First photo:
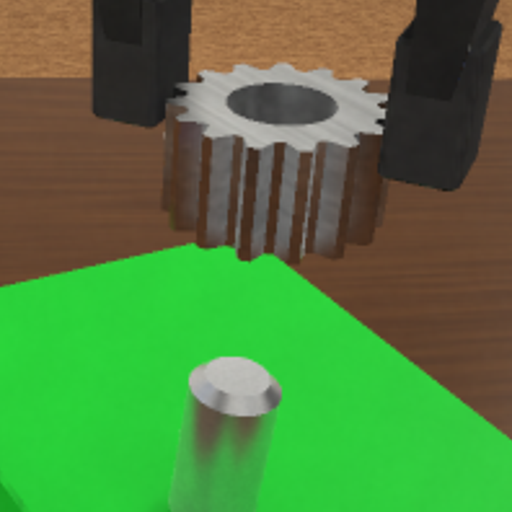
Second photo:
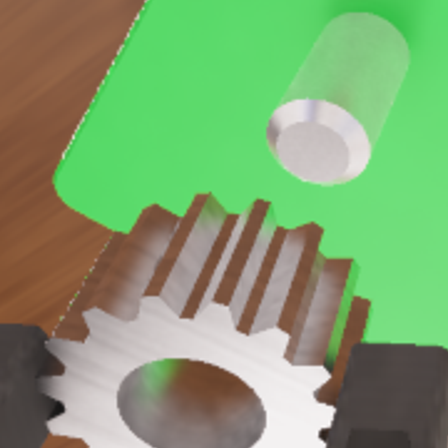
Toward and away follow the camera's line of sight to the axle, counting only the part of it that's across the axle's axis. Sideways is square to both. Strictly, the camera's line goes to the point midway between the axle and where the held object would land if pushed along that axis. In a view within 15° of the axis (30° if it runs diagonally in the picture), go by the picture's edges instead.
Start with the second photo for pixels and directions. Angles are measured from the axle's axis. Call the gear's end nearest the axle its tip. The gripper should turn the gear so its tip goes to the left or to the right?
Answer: So the tip goes to the right.

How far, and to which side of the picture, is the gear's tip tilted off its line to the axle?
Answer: 4° to the left

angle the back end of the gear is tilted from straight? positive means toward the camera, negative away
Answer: +3°
